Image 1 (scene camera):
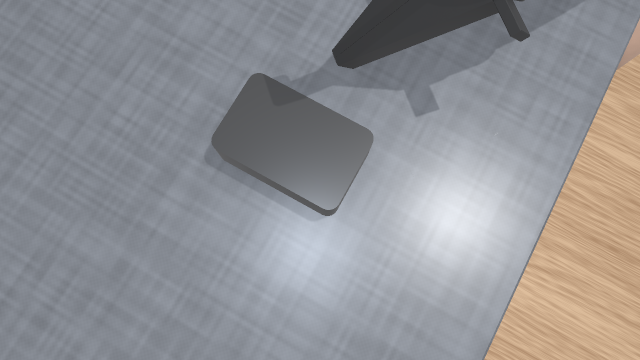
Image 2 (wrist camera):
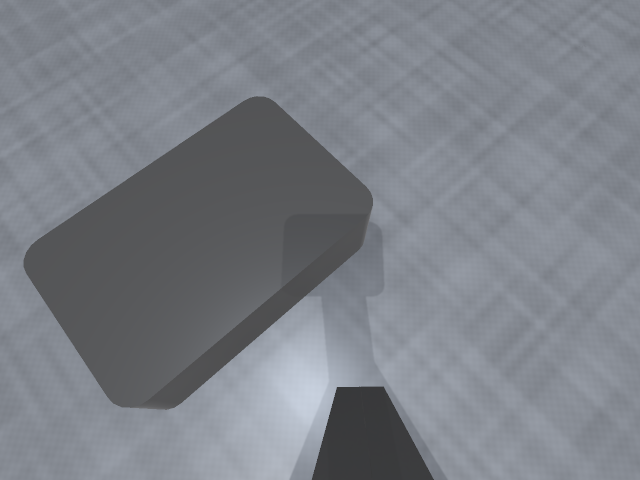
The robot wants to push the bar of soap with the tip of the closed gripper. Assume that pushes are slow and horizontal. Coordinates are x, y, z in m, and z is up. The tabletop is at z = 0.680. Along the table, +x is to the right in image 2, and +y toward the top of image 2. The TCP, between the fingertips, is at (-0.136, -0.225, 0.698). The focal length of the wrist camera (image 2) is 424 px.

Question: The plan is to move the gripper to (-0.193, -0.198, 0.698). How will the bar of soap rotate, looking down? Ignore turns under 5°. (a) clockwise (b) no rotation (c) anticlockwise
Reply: a

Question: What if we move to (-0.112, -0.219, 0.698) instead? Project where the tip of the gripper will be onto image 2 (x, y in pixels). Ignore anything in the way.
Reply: (445, 383)

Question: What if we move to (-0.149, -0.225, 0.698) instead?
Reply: (313, 407)

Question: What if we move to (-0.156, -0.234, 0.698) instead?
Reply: (286, 442)
